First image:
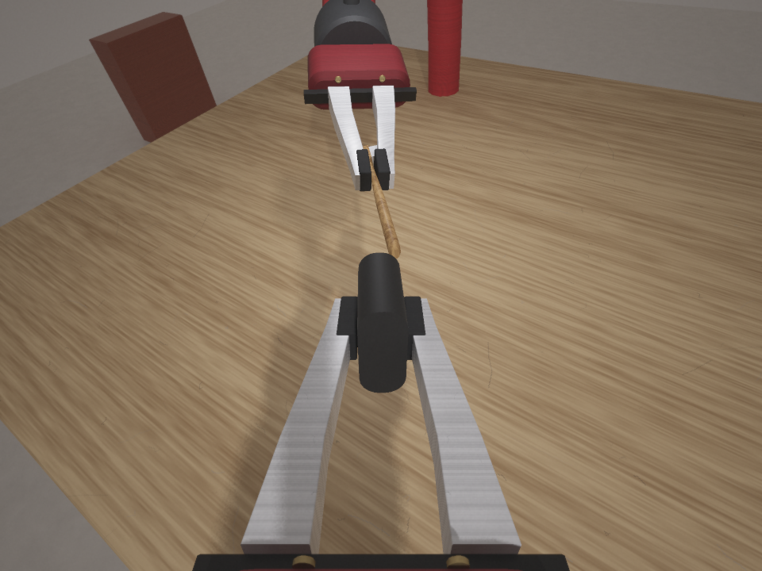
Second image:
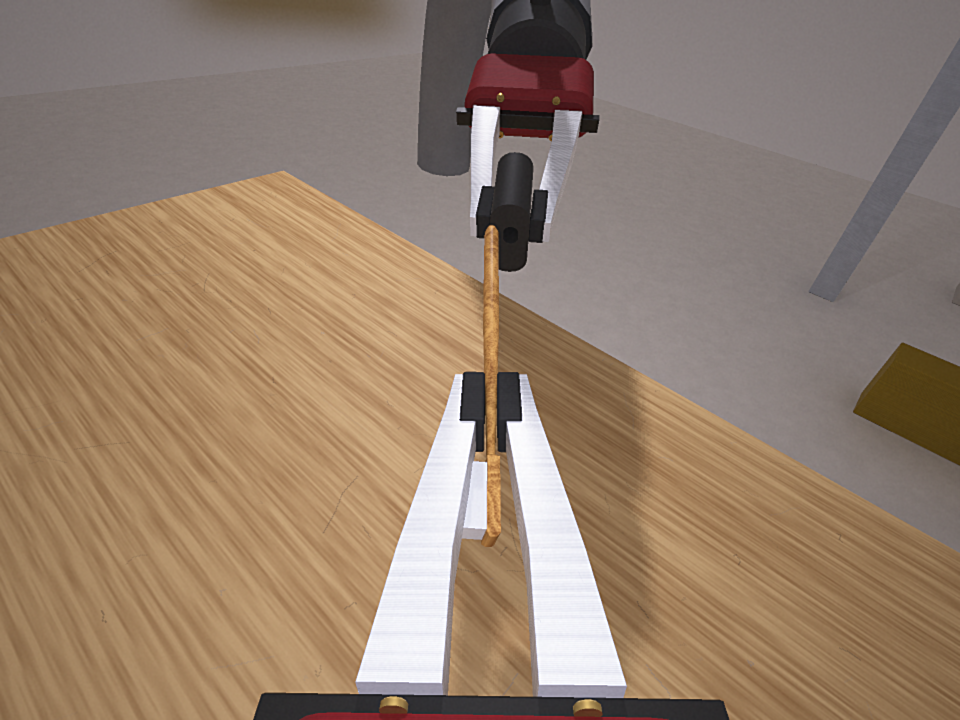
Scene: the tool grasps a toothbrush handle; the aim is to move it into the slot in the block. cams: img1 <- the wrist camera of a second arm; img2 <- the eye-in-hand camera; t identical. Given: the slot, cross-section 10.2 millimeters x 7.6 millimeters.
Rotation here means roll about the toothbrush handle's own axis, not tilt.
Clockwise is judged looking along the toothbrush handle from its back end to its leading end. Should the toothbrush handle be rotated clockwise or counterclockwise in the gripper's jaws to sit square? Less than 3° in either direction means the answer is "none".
Counterclockwise
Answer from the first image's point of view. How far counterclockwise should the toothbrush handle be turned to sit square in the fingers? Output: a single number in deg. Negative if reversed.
-10
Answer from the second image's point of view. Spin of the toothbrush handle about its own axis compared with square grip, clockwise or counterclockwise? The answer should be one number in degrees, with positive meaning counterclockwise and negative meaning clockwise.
-10
